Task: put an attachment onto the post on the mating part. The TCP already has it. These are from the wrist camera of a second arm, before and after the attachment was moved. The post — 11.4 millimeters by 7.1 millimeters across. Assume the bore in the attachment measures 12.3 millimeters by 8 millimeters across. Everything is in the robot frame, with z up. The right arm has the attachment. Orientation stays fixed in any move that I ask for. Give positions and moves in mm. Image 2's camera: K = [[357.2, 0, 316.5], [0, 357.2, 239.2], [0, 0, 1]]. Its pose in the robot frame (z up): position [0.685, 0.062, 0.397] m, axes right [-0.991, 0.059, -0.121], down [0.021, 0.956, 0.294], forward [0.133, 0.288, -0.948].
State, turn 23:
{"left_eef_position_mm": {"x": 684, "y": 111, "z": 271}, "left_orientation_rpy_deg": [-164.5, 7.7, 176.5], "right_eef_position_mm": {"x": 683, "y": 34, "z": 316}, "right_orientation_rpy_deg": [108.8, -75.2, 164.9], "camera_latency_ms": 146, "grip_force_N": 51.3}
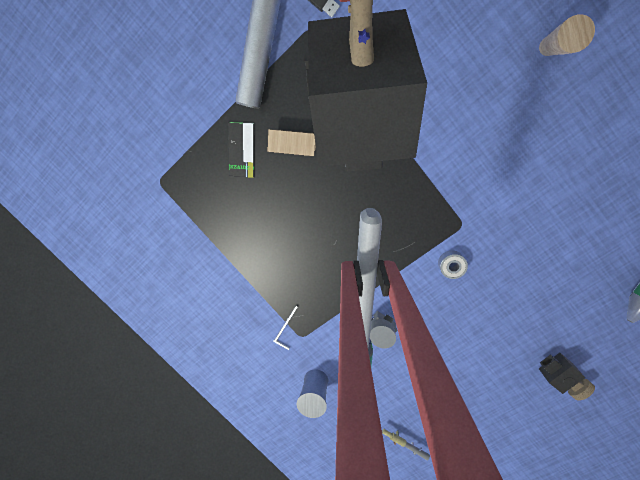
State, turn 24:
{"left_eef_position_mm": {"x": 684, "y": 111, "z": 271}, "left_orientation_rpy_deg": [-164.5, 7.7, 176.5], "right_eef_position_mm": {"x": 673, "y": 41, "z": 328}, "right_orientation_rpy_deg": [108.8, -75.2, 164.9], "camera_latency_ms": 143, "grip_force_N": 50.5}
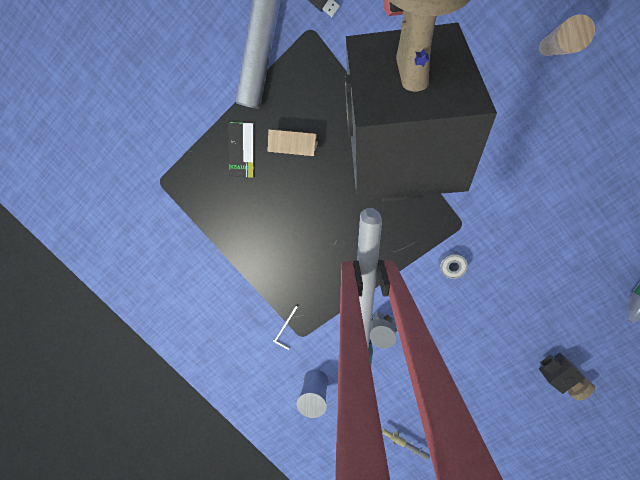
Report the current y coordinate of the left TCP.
111

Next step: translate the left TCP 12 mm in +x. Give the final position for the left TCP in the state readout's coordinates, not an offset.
{"x": 696, "y": 111, "z": 271}

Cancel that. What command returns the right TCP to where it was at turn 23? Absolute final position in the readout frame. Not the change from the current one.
{"x": 683, "y": 34, "z": 316}
